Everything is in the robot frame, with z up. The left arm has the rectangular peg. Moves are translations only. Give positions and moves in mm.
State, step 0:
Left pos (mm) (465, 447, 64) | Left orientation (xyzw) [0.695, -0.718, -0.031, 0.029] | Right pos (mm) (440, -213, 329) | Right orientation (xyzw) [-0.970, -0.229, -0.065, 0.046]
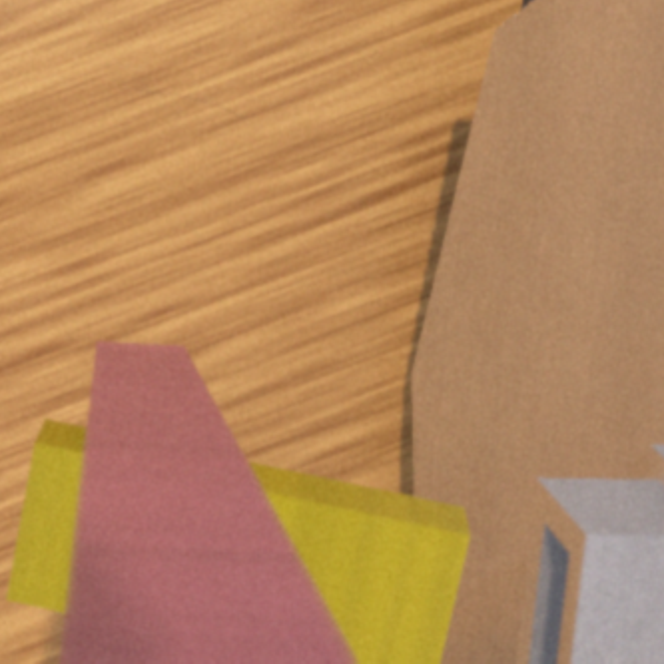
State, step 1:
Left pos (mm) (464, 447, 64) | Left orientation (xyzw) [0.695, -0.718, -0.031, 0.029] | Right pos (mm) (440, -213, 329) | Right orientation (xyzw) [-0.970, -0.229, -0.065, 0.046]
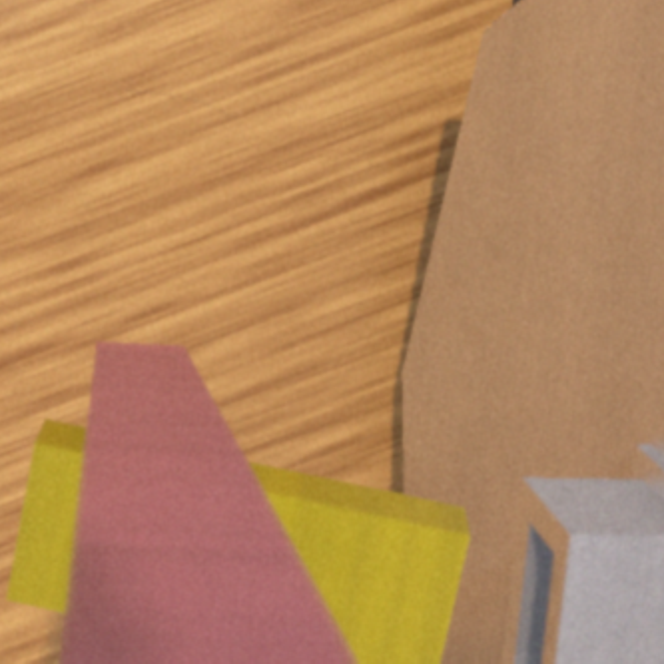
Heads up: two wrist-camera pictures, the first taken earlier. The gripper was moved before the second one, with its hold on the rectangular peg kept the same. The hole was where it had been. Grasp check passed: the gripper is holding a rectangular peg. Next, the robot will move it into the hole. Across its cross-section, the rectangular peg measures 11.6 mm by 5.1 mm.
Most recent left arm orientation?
[0.695, -0.718, -0.031, 0.029]
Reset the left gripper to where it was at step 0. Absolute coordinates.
(465, 447, 64)
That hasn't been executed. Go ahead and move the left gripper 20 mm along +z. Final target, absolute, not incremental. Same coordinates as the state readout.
(464, 447, 84)
